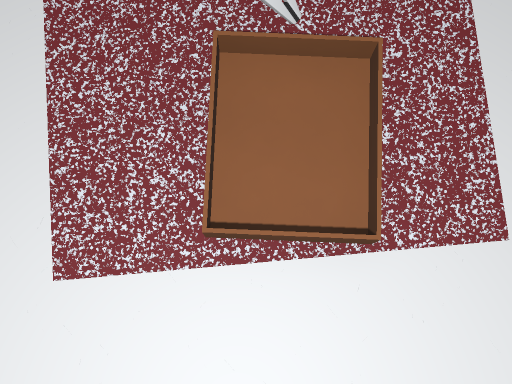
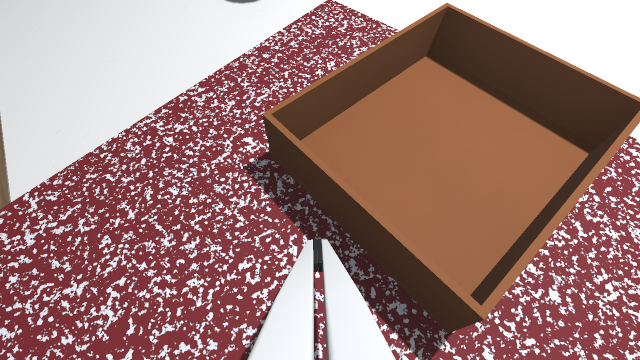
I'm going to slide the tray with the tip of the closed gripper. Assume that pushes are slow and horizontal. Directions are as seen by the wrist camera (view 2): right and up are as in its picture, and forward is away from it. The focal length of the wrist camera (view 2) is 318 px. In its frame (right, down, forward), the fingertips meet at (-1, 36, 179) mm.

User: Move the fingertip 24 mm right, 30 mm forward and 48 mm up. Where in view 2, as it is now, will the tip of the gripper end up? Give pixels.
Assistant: (354, 161)

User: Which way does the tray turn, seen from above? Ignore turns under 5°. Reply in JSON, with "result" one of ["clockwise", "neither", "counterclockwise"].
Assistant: {"result": "clockwise"}
